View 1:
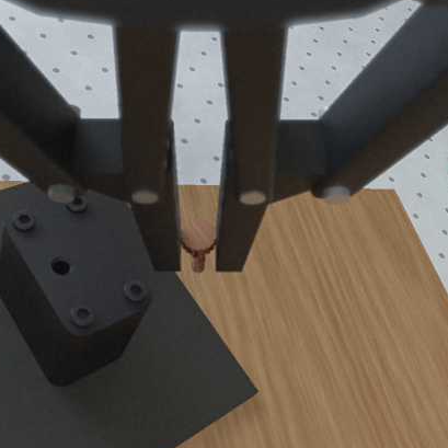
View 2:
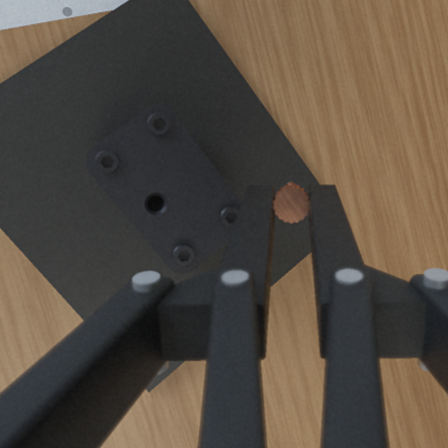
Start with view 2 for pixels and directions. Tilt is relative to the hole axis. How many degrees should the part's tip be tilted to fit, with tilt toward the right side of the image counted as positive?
-18°
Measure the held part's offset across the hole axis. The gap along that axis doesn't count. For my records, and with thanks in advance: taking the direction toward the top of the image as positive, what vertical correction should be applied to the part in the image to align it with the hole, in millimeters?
-4 mm
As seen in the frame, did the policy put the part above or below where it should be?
Above
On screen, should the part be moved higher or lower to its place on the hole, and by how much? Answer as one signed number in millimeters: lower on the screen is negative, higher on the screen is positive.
-4 mm
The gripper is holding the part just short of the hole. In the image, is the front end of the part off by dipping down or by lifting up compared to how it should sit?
up
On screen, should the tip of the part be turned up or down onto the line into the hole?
down
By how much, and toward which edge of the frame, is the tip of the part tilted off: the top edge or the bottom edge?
9° toward the top edge
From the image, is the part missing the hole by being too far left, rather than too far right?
No
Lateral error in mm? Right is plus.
38 mm
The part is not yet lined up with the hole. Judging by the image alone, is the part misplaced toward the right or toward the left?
Toward the right
